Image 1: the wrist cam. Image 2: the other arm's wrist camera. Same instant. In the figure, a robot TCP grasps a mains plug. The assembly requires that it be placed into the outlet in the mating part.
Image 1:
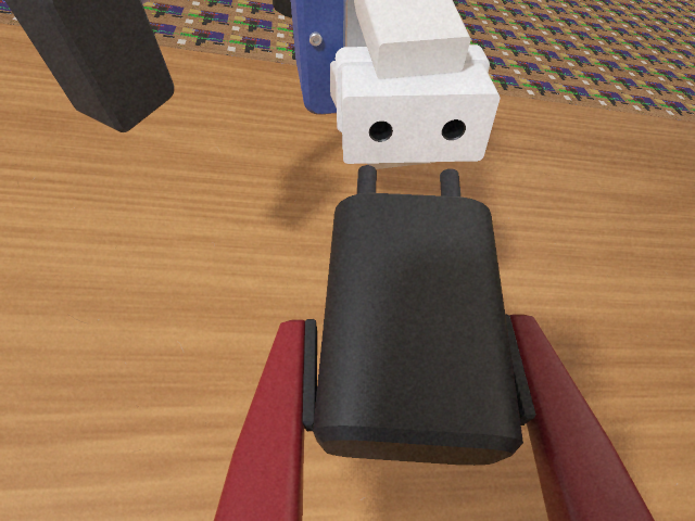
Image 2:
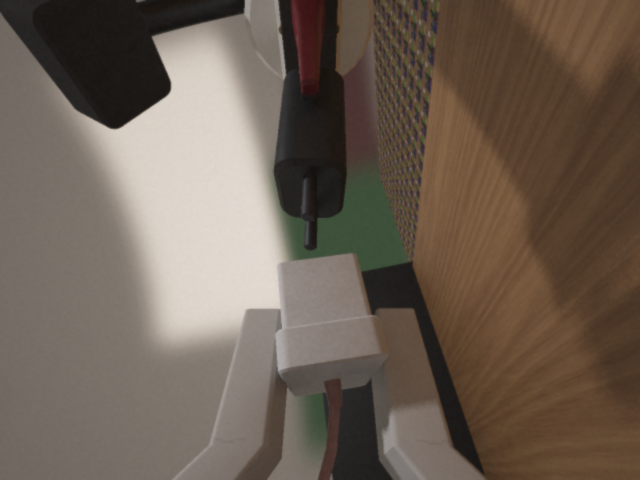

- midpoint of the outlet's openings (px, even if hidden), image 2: (318, 290)
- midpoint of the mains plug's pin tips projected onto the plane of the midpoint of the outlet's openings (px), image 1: (400, 130)
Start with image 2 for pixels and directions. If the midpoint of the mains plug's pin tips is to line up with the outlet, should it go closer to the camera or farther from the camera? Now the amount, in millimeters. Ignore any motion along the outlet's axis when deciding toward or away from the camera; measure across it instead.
farther, 4.5 mm
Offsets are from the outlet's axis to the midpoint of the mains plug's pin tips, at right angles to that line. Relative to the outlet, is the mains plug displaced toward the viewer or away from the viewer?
Toward the viewer
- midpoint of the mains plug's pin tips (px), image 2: (309, 234)
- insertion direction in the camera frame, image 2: [0.15, 0.83, -0.54]
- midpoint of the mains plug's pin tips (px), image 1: (408, 171)
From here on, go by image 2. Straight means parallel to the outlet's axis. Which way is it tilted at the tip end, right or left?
left
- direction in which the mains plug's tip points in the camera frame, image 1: [0.06, -0.85, 0.52]
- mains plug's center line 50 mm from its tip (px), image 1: (411, 386)
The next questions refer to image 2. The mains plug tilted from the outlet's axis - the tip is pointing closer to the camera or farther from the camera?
farther
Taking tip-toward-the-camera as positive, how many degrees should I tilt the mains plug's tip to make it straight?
5 degrees
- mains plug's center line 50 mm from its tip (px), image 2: (313, 122)
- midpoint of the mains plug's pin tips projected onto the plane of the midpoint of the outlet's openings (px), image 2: (317, 284)
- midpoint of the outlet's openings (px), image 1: (417, 131)
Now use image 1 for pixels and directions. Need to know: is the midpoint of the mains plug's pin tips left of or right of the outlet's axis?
left
